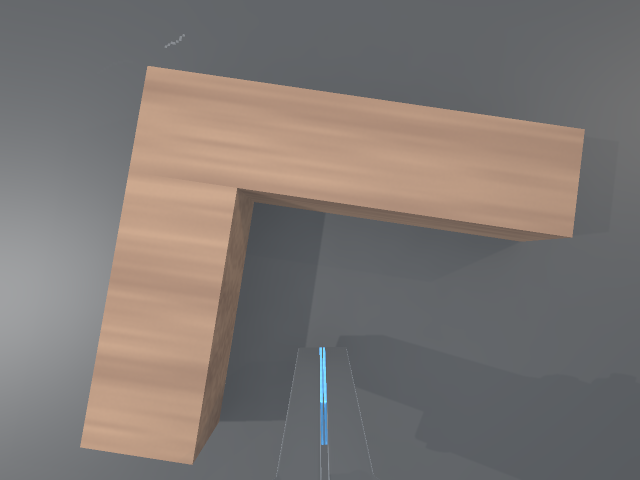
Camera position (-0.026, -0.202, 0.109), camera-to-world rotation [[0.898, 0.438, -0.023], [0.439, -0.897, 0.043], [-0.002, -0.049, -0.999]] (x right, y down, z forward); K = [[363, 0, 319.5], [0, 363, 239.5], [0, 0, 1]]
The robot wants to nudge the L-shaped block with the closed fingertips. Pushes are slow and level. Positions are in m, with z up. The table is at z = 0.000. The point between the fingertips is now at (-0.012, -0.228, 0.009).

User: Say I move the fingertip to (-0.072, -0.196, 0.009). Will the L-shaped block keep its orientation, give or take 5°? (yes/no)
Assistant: no
